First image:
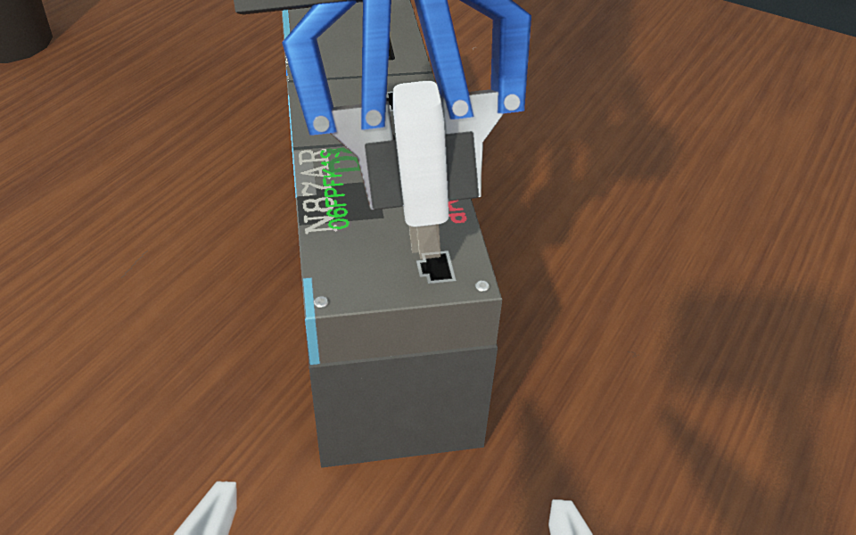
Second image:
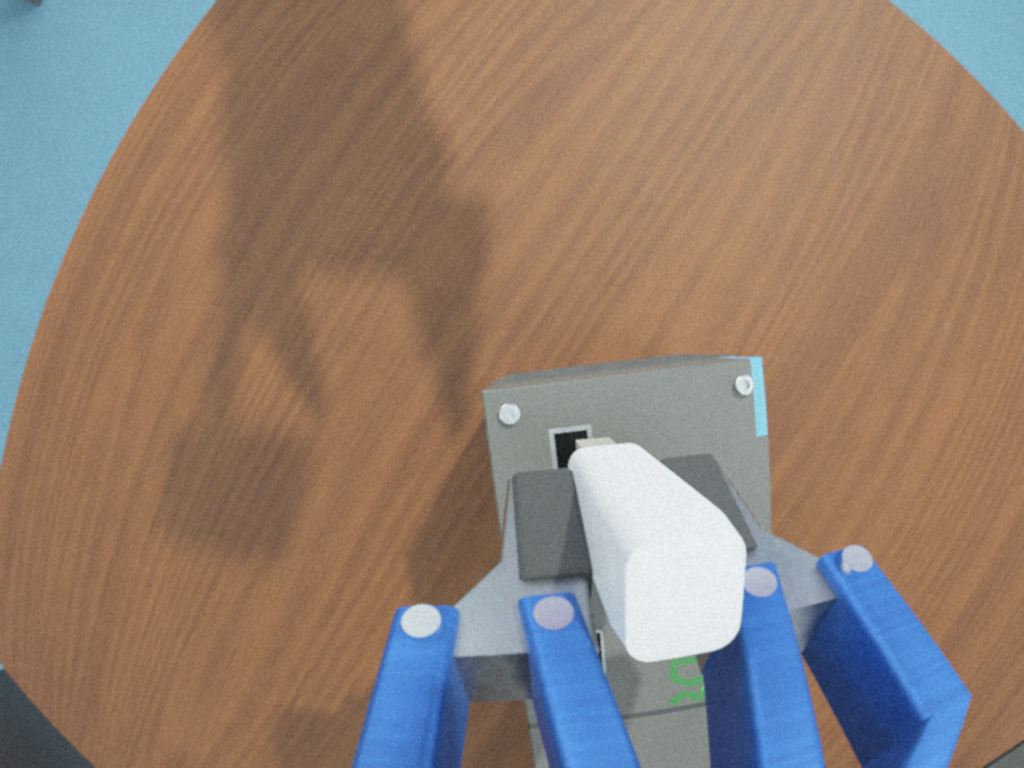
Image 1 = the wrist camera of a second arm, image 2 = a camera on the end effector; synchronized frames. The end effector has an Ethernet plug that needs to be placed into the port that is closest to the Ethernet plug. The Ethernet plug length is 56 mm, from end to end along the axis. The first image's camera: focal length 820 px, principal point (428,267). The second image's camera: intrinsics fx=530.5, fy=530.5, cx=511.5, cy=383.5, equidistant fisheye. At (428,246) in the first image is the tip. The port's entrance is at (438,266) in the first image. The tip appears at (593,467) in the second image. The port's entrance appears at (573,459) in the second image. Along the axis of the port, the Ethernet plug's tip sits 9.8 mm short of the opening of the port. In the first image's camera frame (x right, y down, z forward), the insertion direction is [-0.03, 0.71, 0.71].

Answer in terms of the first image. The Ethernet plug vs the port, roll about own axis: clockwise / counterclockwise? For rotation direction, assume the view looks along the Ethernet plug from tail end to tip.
Clockwise
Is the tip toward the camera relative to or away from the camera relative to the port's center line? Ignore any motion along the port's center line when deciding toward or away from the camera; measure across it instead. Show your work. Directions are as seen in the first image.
Tip at (428,246), port at (438,266)
Gap along the axis ≈ 9.8 mm
Pushed straight in, it lands at (427,267)
Its miss has a component of 1.3 px toward the camera
Scale that way ≈ 2.13 px/mm
Offset = 1.3 / 2.13 = 0.6 mm
So: Toward
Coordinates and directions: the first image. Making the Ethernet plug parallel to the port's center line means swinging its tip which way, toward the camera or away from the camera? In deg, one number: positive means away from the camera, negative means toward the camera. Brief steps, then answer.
If it were straight, the Ethernet plug would be seen about 46° from end-on
It's seen about 48° from end-on
Its tail end leans 48 - 46 = 2° away from the camera, so its tip points toward the camera
So: +2
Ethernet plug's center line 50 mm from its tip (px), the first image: (418,115)
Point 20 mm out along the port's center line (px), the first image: (440,221)
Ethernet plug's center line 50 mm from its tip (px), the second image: (668,573)
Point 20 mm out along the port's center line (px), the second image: (578,481)
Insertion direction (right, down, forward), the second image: [0.07, -0.06, 1.00]
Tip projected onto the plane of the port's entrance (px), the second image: (590,457)
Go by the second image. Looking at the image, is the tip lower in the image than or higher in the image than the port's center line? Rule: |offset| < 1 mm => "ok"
ok
